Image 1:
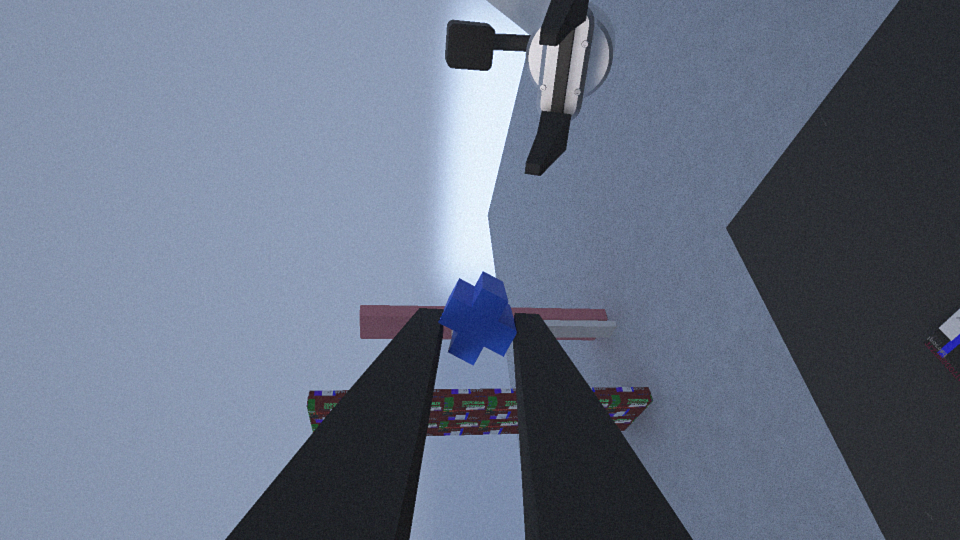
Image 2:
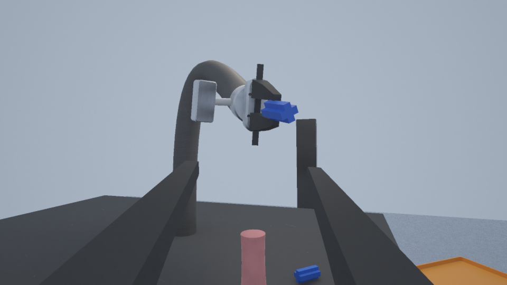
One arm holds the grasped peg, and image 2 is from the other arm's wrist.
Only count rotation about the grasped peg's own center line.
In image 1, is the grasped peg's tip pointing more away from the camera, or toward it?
Away
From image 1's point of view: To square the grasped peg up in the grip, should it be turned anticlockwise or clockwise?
Anticlockwise
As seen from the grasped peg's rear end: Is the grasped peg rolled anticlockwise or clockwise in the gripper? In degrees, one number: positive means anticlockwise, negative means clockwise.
-25
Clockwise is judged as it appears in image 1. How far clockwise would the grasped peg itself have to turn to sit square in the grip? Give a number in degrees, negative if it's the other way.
-25
